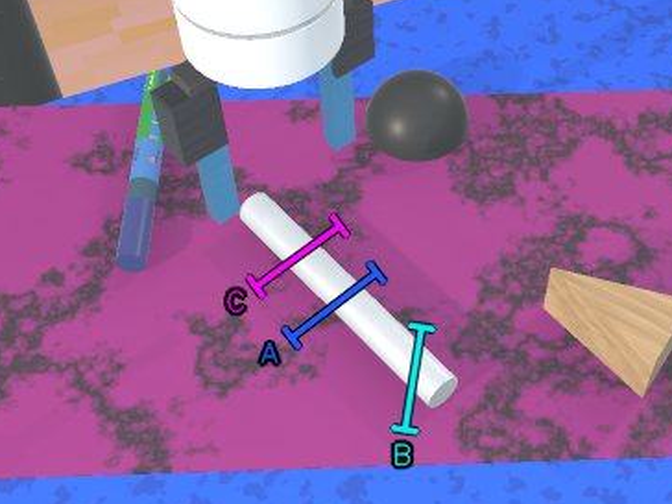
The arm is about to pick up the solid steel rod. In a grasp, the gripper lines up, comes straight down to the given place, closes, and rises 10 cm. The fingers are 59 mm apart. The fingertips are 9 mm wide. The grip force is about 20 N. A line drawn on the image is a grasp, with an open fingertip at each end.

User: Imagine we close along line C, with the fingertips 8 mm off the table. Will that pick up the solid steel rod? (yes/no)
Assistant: yes
